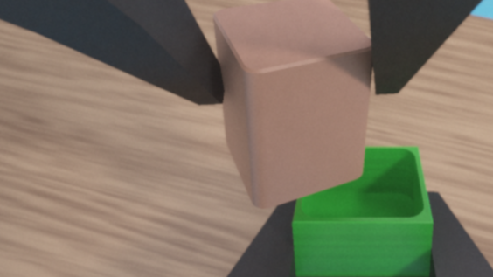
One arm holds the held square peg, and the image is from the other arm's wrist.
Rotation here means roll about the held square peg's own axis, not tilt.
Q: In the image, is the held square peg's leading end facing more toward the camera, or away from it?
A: away
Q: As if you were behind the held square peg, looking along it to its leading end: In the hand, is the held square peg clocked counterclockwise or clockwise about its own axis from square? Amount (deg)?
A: counterclockwise, 28 degrees
